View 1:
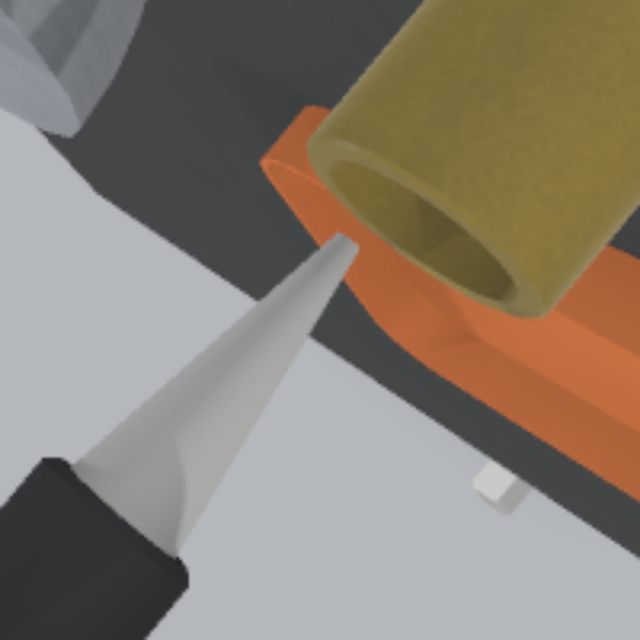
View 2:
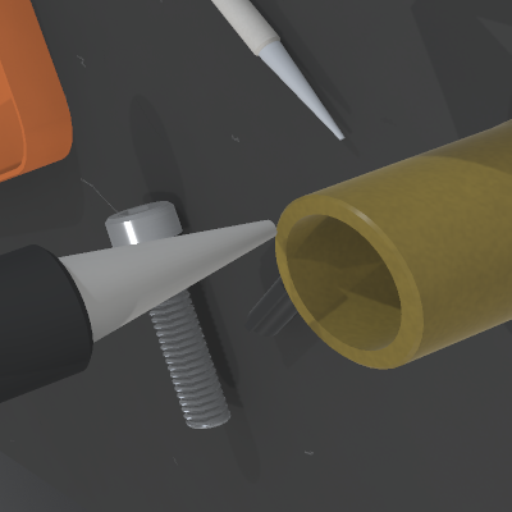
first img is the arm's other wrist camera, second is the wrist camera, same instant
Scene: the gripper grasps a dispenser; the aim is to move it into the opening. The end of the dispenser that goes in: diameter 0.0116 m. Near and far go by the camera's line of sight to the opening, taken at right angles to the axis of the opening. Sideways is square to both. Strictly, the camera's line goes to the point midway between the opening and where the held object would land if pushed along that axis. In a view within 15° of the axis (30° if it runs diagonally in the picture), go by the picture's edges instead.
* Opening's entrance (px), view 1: x=419, y=230
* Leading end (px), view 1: x=348, y=241
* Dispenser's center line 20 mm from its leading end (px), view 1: x=200, y=417
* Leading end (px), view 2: x=270, y=228
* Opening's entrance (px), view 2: x=339, y=281
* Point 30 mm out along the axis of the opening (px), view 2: x=125, y=364
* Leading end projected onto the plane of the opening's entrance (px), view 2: x=284, y=223
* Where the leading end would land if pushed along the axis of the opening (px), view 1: x=364, y=222

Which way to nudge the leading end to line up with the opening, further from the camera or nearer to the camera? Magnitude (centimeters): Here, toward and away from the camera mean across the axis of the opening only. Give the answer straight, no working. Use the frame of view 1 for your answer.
0.92 cm nearer

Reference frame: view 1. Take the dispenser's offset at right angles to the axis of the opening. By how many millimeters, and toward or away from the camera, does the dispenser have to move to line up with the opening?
9.2 mm toward the camera.

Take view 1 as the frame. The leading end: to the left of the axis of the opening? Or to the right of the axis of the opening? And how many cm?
0.38 cm left
